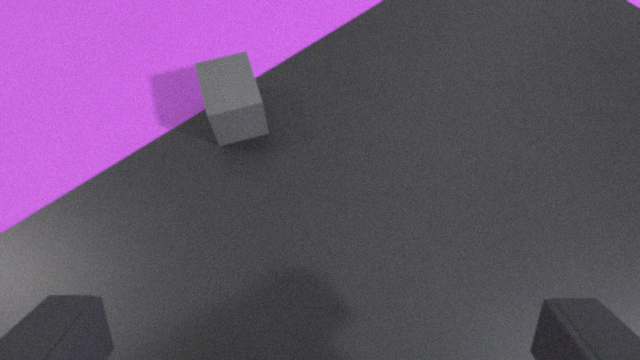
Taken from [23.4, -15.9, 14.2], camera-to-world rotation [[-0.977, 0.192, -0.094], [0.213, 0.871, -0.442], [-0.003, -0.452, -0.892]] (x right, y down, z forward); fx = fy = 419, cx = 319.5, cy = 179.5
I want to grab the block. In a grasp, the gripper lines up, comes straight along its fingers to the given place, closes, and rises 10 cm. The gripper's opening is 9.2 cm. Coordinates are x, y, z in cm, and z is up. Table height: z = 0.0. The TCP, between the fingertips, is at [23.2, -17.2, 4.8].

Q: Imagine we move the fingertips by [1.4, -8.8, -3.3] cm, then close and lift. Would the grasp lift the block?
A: Yes
